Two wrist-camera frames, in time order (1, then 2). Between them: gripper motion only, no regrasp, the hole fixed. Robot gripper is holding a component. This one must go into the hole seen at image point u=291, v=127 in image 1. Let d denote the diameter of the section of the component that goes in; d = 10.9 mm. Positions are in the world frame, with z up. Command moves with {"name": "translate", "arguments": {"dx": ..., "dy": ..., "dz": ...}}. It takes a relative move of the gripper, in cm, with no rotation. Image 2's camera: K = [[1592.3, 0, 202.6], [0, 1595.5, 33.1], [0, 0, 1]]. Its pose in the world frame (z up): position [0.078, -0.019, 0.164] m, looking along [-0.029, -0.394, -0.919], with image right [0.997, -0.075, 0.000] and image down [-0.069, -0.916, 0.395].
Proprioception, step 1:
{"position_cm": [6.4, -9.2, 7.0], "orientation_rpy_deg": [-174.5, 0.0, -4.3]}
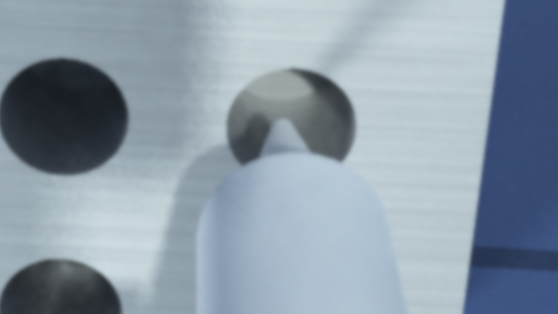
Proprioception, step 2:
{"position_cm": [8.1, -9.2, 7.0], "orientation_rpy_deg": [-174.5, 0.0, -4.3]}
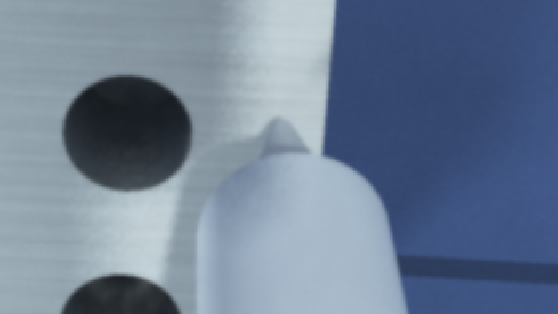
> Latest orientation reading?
[-174.5, 0.0, -4.3]
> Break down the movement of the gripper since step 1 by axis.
[1.7, 0.0, 0.0]
